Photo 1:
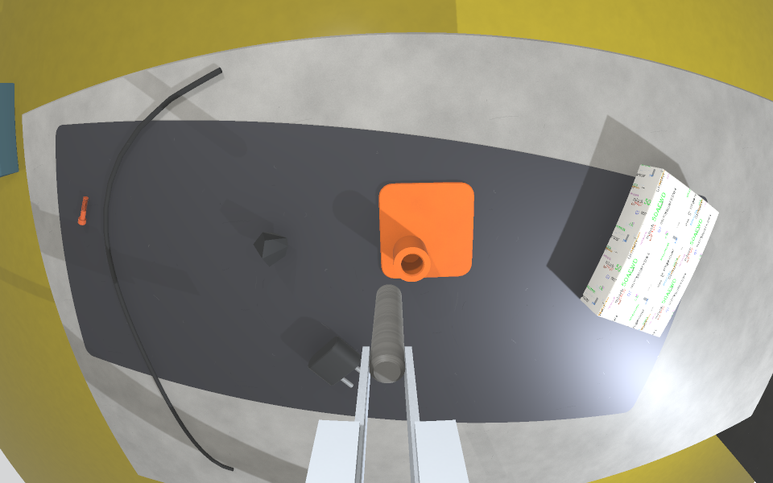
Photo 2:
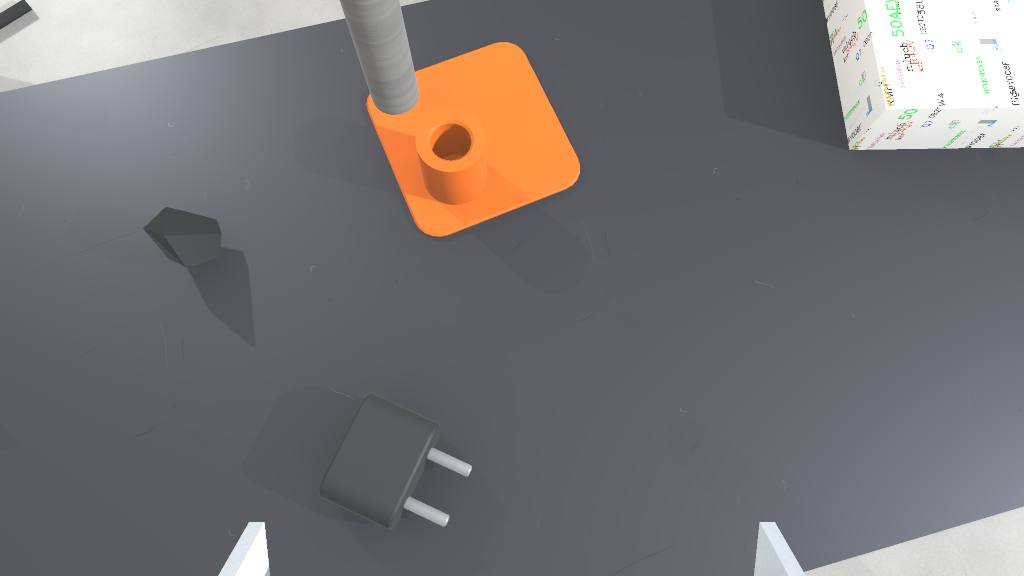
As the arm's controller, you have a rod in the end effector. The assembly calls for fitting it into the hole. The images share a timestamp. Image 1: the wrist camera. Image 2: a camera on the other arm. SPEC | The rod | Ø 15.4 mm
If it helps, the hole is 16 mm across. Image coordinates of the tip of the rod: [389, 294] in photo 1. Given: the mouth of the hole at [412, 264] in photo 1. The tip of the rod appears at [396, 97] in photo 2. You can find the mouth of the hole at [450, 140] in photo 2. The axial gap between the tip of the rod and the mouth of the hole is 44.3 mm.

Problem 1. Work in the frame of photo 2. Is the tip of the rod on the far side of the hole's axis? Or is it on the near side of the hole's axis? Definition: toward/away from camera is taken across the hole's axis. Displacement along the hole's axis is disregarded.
Near side

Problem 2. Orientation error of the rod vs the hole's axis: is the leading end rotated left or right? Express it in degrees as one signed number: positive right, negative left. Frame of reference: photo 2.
0.9

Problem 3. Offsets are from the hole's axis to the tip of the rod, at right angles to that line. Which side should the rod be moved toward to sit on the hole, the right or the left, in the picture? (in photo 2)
right

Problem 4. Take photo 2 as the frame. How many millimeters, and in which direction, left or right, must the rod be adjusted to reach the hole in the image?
16 mm, right
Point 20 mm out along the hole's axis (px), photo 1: [414, 275]
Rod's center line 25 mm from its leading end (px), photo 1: [388, 313]
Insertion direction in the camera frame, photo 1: [0.00, -0.28, 0.96]
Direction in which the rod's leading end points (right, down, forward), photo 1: [0.02, -0.28, 0.96]
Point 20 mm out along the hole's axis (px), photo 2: [446, 113]
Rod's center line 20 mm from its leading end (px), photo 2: [386, 61]
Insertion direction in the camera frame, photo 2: [-0.01, 0.31, 0.95]
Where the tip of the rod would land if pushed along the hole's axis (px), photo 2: [411, 160]
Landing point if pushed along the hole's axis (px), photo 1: [388, 268]

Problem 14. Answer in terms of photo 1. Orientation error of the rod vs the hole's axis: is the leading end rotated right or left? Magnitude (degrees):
0.8° right
